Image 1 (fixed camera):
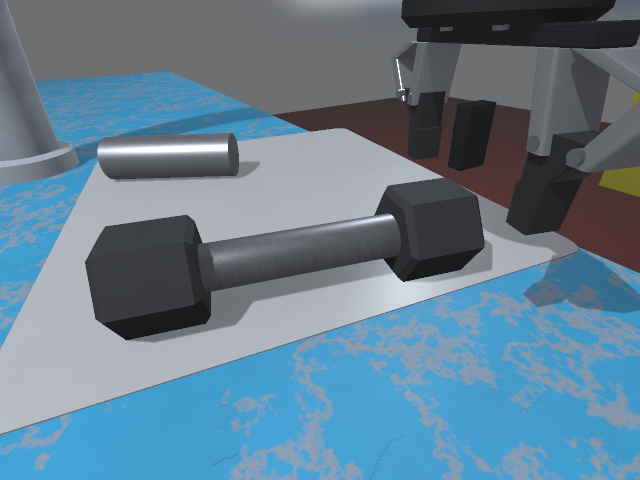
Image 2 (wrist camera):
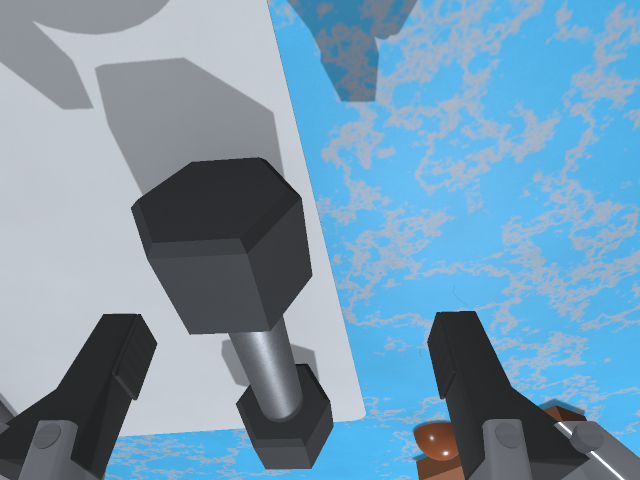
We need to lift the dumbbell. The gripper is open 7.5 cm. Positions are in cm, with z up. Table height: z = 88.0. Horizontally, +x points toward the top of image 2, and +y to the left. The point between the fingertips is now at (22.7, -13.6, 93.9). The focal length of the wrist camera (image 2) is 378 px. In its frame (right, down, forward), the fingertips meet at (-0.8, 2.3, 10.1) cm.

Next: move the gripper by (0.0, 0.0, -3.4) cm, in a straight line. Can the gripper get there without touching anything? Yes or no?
No

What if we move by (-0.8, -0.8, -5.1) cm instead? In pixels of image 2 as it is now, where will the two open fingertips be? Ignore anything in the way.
(221, 226) and (419, 224)

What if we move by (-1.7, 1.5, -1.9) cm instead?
(140, 308) and (364, 307)
